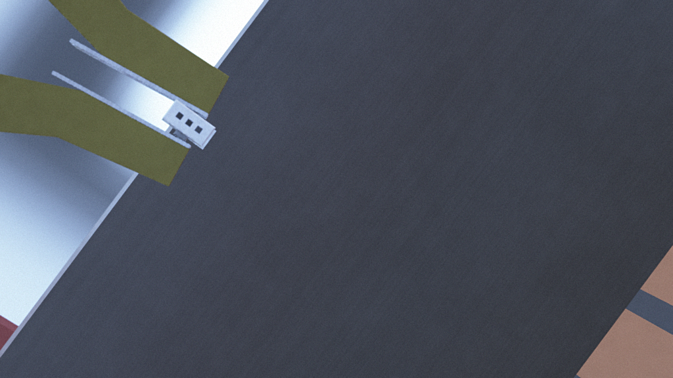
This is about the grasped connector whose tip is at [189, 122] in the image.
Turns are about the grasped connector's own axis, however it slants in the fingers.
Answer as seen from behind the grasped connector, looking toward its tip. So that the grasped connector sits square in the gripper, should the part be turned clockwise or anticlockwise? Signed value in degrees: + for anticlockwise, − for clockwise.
-7
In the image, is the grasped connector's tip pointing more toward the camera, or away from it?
toward
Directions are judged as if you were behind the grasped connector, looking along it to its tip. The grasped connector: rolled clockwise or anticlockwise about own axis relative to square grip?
anticlockwise
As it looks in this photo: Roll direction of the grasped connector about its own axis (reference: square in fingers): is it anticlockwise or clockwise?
clockwise
